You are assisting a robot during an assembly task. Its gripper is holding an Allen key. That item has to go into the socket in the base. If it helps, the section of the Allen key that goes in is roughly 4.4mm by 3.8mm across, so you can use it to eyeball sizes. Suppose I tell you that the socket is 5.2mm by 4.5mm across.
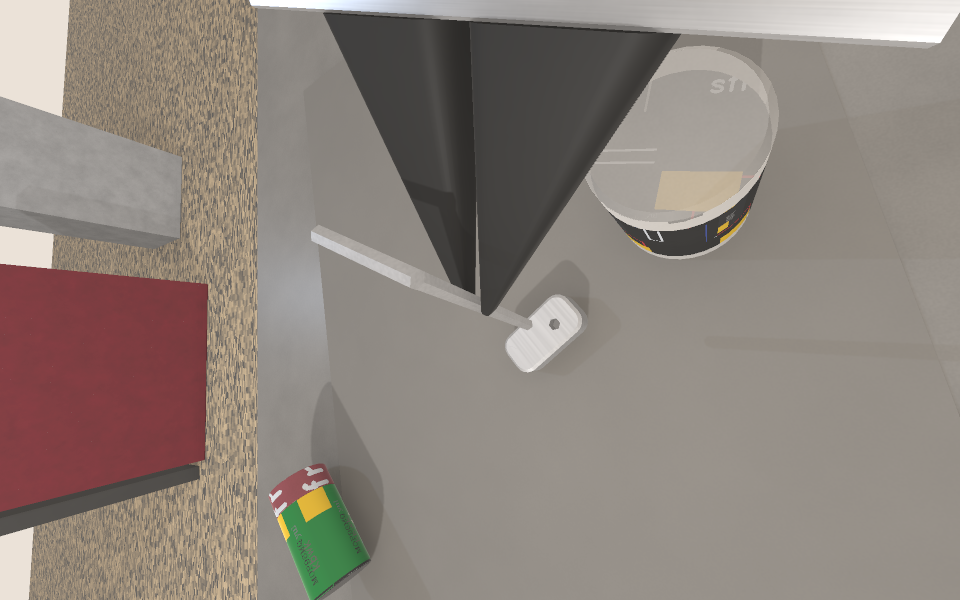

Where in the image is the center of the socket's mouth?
[554, 324]
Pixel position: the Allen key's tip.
[527, 324]
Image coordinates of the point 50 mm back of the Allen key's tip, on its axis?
[467, 299]
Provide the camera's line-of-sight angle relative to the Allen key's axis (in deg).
18.3°
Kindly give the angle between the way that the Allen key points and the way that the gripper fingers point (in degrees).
44.0°
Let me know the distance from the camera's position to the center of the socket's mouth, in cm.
16.7 cm
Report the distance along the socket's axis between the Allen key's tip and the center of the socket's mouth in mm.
27.9 mm
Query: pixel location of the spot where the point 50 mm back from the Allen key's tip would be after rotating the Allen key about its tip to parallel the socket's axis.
[447, 320]
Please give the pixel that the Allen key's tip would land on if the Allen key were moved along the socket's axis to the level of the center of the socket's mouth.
[553, 325]
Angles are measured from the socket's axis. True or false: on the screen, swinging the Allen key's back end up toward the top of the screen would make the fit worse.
True
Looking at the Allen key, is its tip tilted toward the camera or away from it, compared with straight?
away
